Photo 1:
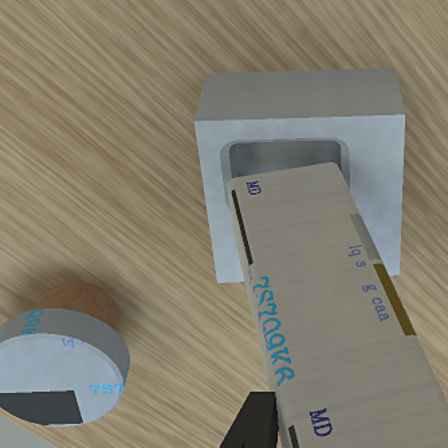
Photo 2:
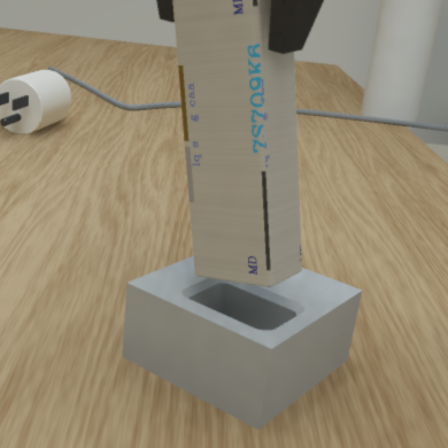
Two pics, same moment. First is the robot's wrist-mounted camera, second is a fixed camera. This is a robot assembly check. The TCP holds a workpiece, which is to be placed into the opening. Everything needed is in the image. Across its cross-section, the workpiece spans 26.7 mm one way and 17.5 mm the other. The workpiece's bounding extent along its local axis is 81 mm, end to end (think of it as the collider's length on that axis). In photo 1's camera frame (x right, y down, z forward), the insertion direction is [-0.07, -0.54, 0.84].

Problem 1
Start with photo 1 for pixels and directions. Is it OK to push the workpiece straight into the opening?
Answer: Not yet. Tilt the workpiece's tail end 13° left, pivoting on its leading end. Then push it straight in.
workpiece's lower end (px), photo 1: (285, 198)
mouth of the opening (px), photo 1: (286, 177)
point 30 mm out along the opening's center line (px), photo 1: (283, 256)
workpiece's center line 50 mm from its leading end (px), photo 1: (337, 351)
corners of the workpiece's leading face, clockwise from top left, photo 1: (226, 178), (337, 160), (339, 217), (233, 236)
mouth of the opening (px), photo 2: (243, 300)
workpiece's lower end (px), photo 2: (248, 273)
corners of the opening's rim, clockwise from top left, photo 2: (185, 293), (223, 275), (301, 307), (265, 328)
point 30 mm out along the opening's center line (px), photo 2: (256, 201)
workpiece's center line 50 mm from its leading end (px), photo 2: (237, 91)
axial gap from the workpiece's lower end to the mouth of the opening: 8.5 mm
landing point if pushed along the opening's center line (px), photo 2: (244, 299)
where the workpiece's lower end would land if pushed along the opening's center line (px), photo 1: (286, 178)
